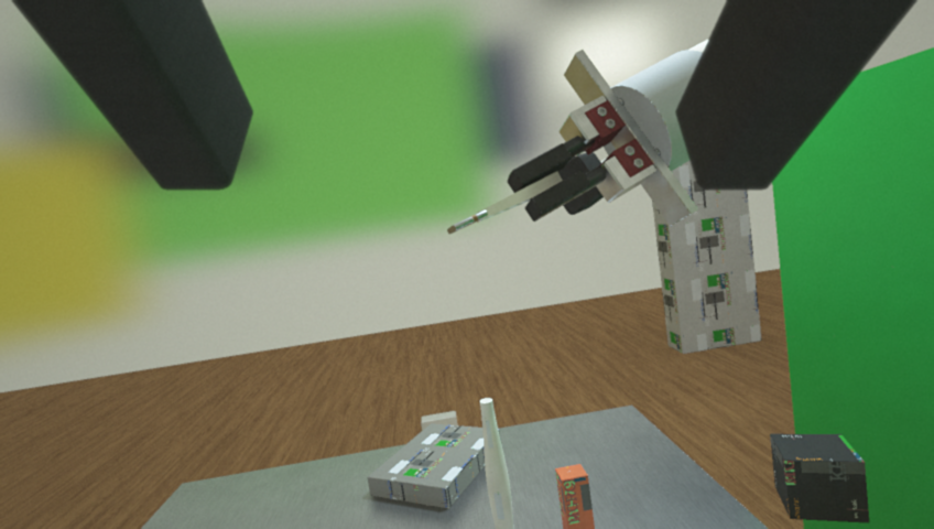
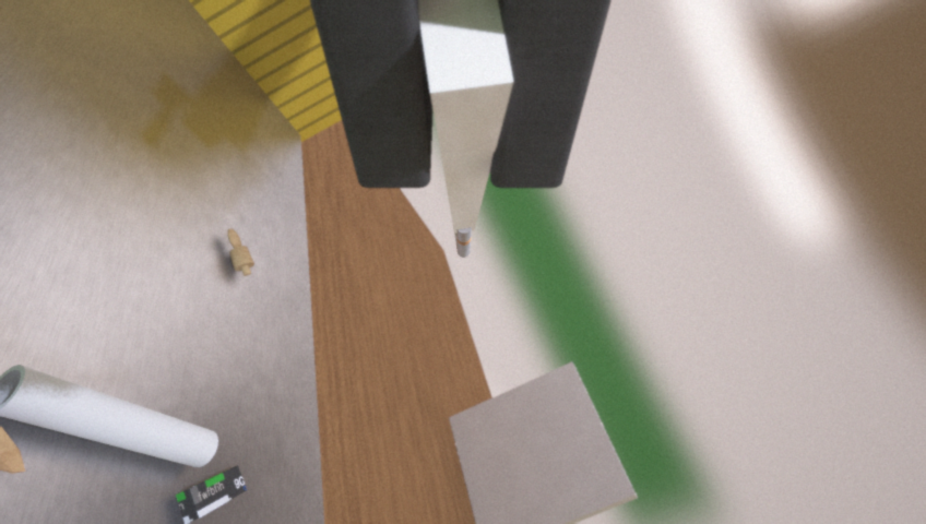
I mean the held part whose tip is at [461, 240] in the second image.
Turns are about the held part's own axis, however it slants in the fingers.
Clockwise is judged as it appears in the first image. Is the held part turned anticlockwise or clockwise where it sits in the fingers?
Clockwise
